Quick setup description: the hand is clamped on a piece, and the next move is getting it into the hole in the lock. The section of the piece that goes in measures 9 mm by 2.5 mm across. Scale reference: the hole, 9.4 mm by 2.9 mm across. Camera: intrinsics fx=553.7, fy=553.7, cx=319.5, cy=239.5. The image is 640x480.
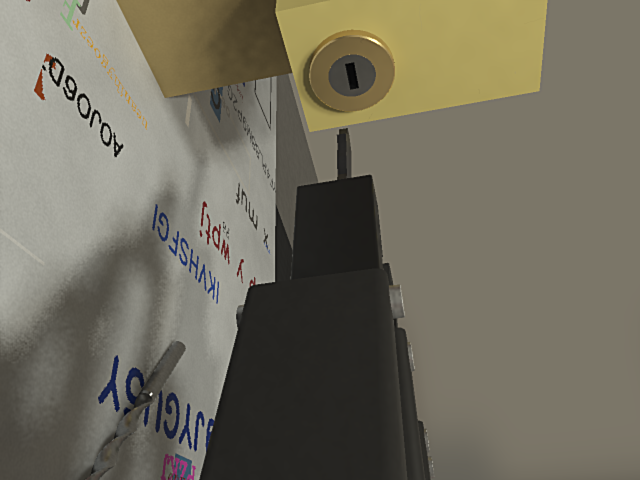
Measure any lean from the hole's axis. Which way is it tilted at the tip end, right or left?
right
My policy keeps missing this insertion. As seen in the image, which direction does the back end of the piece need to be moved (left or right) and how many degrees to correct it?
Right, 2 degrees
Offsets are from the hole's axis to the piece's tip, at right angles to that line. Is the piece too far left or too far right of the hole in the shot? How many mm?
Left, 3.3 mm
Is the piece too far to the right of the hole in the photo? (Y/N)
N
